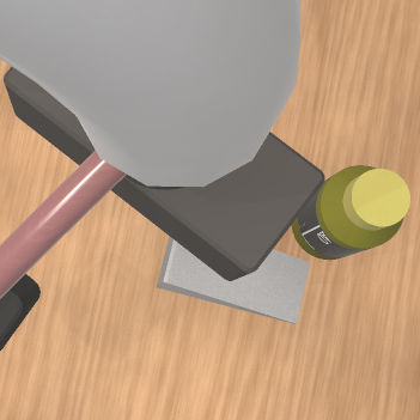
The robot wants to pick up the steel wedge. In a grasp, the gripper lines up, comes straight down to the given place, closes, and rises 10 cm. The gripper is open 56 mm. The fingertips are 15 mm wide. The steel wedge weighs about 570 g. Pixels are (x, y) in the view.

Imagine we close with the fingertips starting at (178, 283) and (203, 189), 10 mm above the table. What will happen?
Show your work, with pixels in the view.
Way in: a finger hits the steel wedge at (169, 283).
Answer: A finger hits the steel wedge on the way in.
